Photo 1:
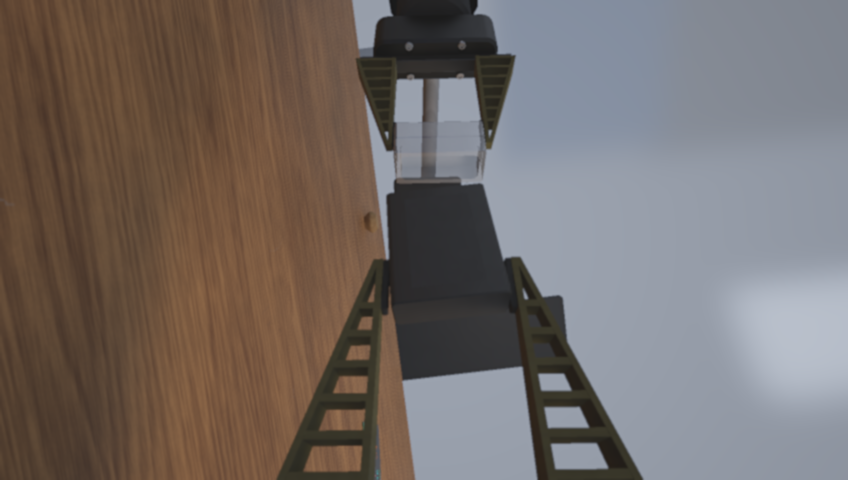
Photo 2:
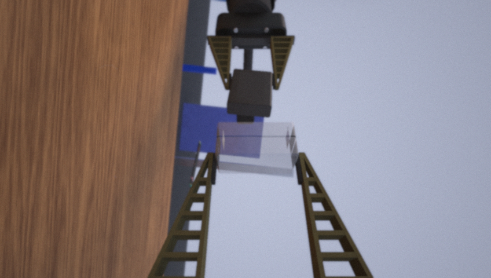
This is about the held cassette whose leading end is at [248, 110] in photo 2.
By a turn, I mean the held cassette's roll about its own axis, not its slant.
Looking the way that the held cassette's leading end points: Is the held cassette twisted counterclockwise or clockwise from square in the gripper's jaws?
counterclockwise
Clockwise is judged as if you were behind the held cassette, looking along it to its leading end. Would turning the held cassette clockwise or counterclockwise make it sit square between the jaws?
clockwise
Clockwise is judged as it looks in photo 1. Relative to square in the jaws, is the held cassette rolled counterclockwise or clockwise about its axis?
counterclockwise
